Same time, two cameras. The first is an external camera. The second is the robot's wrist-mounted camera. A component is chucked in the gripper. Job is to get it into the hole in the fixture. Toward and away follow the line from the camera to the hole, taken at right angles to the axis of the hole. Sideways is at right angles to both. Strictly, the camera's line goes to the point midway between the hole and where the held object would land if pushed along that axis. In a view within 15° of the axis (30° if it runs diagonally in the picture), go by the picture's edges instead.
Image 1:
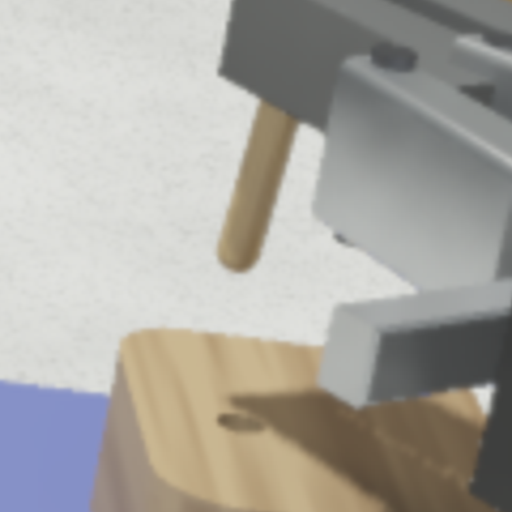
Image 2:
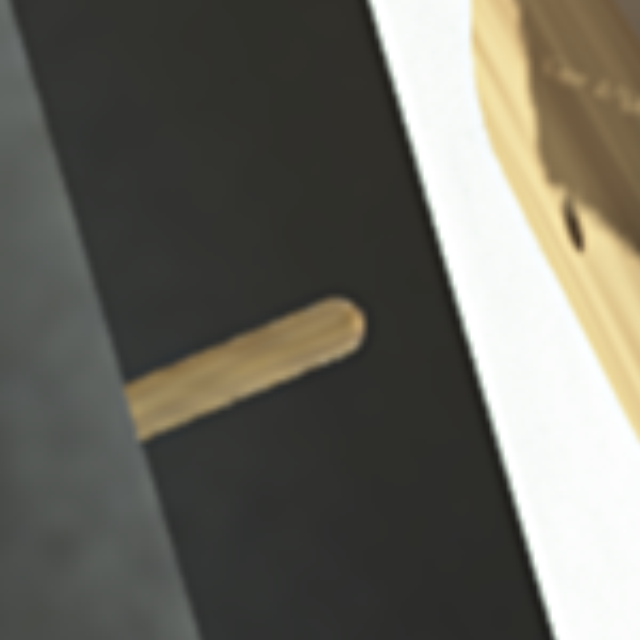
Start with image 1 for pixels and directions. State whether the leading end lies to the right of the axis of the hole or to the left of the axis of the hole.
Left
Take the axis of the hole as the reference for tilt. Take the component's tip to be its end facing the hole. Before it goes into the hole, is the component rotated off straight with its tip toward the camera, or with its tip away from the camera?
It's rotated with its tip away from the camera.
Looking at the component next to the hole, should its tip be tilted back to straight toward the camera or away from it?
Its tip should be tilted back toward the camera.
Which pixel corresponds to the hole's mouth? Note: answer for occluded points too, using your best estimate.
(240, 423)
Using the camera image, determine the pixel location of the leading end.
(233, 269)
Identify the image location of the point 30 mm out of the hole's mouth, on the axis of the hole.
(284, 198)
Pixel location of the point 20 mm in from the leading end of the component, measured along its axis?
(274, 129)
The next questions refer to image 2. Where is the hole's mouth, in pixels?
(572, 224)
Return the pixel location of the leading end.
(359, 317)
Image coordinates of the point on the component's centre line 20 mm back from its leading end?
(166, 398)
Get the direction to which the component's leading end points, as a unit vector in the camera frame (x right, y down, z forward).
[0.92, -0.39, 0.03]
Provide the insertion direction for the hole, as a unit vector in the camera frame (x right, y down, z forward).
[0.96, -0.27, -0.11]
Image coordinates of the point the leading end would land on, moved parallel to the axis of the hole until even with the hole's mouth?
(572, 256)
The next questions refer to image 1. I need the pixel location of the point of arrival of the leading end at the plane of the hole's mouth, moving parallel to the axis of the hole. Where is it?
(203, 420)
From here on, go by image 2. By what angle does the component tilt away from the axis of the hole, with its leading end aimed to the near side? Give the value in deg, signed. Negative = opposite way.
-8
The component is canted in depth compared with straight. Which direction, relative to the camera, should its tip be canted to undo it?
Toward the camera
